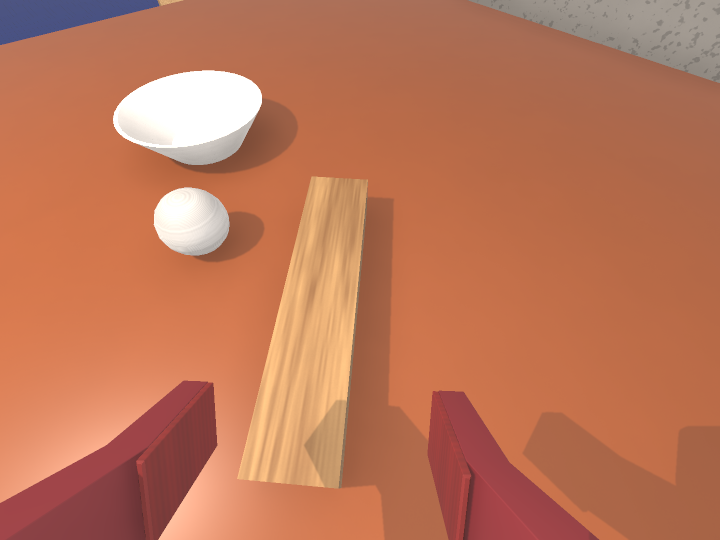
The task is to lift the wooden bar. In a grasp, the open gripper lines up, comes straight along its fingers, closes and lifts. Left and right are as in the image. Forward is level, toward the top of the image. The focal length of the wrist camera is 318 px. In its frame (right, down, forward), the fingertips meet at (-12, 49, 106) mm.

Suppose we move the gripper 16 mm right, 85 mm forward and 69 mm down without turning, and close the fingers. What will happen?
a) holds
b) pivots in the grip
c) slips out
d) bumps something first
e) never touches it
d
